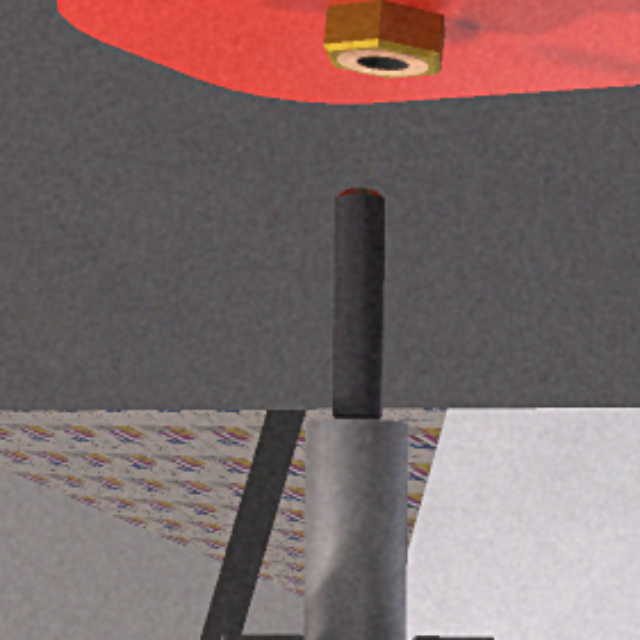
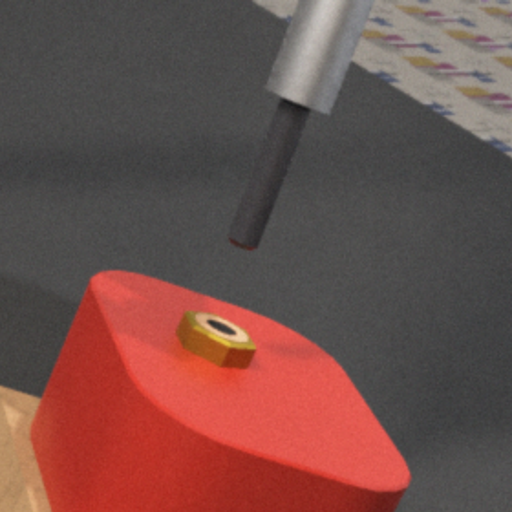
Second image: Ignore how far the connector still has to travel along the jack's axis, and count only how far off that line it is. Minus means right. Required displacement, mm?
-2 mm
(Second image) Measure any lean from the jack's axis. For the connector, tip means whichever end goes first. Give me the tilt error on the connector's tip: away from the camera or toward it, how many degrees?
Toward the camera, 6°
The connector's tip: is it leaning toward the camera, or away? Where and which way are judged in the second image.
toward
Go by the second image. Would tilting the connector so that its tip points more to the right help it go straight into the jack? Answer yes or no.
no
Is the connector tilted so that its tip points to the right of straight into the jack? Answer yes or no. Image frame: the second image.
yes
